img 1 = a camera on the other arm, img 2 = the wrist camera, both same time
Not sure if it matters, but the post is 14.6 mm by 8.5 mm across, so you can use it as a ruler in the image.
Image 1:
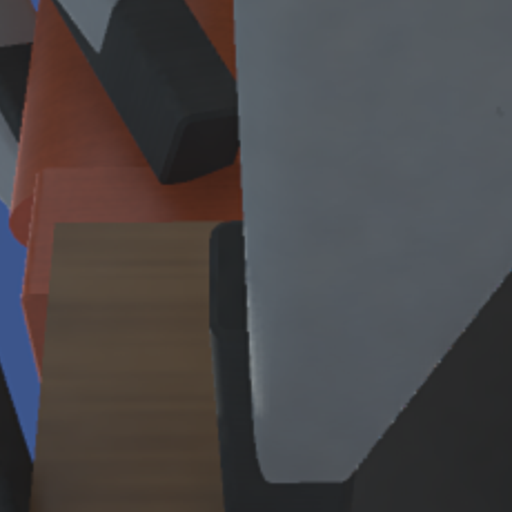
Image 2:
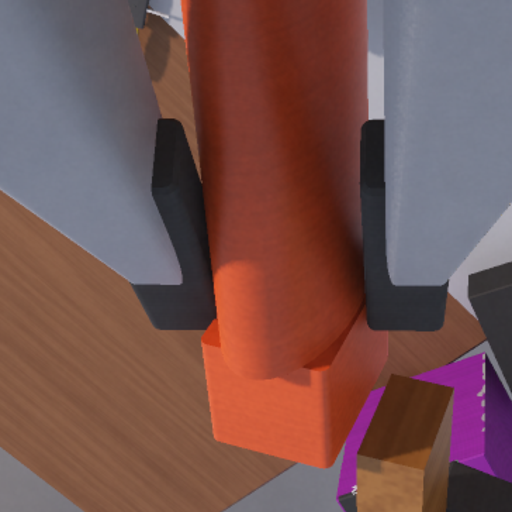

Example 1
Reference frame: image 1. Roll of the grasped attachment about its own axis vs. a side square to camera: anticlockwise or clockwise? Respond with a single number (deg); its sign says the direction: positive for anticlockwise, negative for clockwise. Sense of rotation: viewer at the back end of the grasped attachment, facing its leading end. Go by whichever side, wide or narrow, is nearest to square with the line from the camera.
-8

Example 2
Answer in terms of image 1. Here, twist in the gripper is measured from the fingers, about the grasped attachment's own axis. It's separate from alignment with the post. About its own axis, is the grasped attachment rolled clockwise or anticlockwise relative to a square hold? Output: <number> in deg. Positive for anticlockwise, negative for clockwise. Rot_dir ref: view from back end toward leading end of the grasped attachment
-19

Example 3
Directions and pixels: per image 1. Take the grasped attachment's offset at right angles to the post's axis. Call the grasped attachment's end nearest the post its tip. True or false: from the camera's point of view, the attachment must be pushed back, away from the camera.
False

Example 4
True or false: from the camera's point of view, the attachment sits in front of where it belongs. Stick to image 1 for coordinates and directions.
False

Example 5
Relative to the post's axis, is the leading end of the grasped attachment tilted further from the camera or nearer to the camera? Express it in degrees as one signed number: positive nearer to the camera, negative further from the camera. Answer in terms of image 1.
1

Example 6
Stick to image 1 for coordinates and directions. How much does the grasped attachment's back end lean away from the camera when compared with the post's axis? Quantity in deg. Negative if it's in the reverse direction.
1

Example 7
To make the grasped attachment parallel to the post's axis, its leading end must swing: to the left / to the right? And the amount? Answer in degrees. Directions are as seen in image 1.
Right, 1 deg

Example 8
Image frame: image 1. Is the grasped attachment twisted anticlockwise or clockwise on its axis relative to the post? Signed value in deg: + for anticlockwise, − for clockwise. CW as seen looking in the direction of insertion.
-2

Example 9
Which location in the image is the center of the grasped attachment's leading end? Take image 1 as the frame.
(149, 350)

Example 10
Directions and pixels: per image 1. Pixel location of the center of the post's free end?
(145, 256)

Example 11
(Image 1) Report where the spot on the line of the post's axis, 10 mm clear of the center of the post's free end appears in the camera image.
(149, 171)

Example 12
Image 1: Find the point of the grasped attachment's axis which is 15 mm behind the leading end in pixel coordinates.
(158, 231)

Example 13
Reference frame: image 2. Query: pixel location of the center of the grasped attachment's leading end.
(304, 396)

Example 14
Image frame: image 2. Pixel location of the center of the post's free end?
(407, 419)

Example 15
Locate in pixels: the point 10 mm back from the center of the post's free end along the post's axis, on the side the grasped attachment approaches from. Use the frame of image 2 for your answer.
(408, 361)

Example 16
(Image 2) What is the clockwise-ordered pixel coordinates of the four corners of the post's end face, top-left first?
(391, 373), (454, 387), (424, 470), (356, 454)

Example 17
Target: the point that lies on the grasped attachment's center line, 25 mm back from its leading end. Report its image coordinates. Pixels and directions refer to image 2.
(294, 236)

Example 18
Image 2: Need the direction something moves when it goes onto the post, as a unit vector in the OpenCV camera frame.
[-0.02, 0.77, 0.63]

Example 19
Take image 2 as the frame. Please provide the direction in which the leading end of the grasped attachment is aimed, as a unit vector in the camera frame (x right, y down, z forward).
[0.00, 0.79, 0.62]

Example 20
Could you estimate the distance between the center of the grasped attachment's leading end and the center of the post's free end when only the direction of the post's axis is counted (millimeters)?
0.4 mm

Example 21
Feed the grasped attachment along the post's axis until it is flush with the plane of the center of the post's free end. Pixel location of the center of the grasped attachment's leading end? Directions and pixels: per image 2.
(304, 398)

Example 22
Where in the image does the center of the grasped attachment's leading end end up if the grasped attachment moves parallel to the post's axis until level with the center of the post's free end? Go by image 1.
(149, 354)

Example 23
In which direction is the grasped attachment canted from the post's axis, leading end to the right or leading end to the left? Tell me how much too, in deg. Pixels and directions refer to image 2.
Right, 1 deg

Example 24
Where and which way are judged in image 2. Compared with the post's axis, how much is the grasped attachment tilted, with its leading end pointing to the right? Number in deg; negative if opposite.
1
